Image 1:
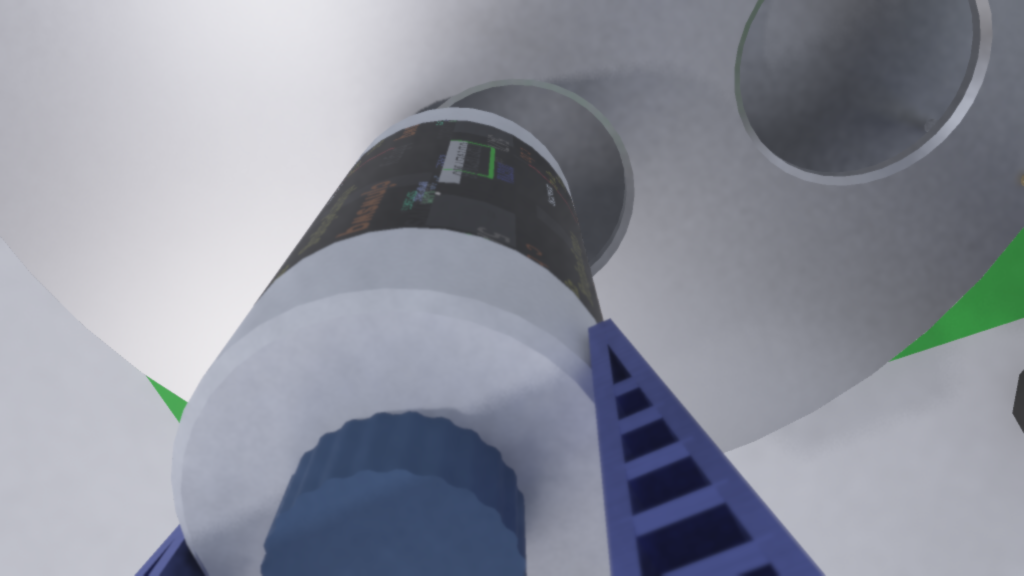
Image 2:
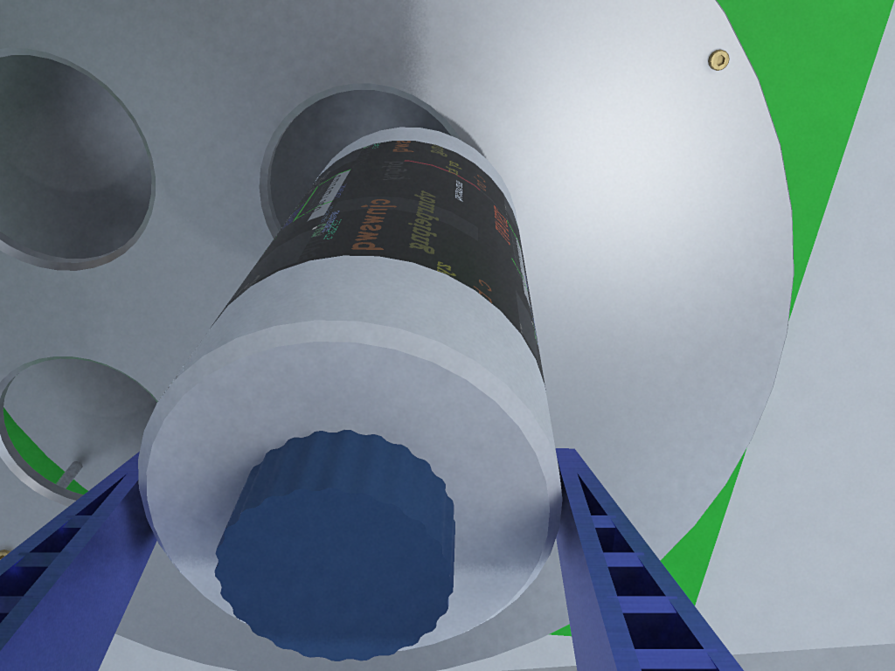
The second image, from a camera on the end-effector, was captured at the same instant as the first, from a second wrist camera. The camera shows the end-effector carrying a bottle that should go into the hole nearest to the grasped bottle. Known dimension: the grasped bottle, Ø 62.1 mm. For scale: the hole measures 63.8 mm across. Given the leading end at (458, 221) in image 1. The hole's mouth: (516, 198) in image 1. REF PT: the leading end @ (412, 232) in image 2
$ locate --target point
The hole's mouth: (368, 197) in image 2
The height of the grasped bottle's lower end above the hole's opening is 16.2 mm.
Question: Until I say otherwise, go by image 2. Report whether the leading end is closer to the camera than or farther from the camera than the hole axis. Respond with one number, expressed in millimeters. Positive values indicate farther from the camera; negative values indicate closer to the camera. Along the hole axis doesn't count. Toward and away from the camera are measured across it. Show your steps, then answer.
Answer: Image 2: leading end at (412, 232), hole at (368, 197)
Image 1: leading end at (458, 221), hole at (516, 198)
Let g be the gap along the axis, d the offset away from image 2's camera, and s the offset to the right in image 2
s ≈ 15.6 mm
In image 2 it looks 4.2 mm out along the axis: 0.28 g + 0.95 d - 0.12 s = 4.2
In image 1 it looks 6.1 mm out along the axis: 0.33 g - 0.93 d + 0.15 s = 6.1
Solving: g = 16.1 mm, d = 1.7 mm
=> 1.7

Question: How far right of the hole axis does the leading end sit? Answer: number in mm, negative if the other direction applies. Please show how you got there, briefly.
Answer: Leading end at (412, 232), hole at (368, 197)
Gap along the axis ≈ 16.2 mm
Pushed straight in, it lands at (414, 217)
Its miss has a component of 50.0 px right
Scale that way ≈ 3.21 px/mm
Offset = 50.0 / 3.21 = 15.6 mm
=> 15.6

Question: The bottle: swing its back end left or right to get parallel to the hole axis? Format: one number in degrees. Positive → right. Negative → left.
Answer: 1

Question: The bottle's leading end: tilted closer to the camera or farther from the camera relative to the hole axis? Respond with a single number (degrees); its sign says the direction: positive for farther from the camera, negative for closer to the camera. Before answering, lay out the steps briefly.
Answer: If it were straight, the bottle would be seen about 18° from end-on
It's seen about 20° from end-on
Its back end leans 20 - 18 = 2° farther from the camera, so its leading end points closer to the camera
=> -2

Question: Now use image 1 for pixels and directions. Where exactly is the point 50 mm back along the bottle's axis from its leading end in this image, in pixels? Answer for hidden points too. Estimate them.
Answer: (445, 295)

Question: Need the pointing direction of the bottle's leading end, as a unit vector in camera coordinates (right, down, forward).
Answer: [0.00, -0.39, 0.92]

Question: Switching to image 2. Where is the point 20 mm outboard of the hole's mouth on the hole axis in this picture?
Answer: (361, 215)

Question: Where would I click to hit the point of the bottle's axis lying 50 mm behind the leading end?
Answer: (396, 305)

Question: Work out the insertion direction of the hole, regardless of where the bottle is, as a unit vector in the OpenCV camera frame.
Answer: [0.00, -0.43, 0.90]

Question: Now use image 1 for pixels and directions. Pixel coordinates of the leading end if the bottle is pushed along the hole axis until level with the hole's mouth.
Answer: (462, 201)

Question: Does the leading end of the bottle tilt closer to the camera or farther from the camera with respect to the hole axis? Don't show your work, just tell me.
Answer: Farther
